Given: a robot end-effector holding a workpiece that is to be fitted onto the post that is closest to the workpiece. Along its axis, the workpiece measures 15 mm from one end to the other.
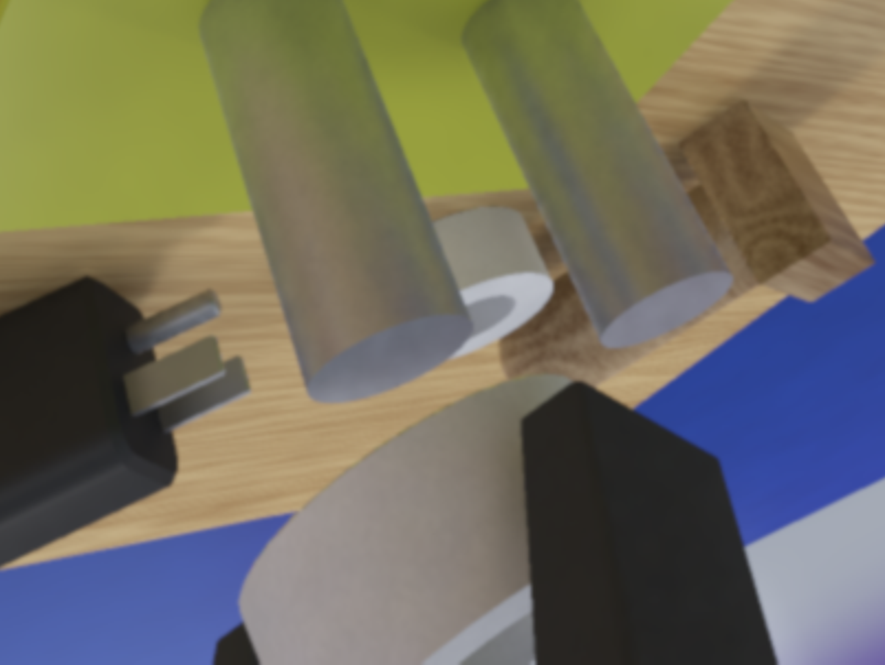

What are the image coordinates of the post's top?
(391, 359)

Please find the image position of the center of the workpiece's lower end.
(417, 498)

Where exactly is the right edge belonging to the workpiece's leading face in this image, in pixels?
(576, 392)

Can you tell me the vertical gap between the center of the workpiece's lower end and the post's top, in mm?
11.2 mm

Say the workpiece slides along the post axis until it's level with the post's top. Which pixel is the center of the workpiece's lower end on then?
(378, 383)

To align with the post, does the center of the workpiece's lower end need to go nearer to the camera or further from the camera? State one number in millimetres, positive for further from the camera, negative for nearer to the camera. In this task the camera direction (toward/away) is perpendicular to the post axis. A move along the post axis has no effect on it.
-5.2

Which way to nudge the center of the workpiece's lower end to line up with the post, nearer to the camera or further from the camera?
Nearer

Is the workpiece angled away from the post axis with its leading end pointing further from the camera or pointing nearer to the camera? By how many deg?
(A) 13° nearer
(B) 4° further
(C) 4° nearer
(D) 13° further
B

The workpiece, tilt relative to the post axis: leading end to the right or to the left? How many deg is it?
Left, 9°

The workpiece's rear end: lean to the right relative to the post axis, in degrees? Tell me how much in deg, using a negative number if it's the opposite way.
9
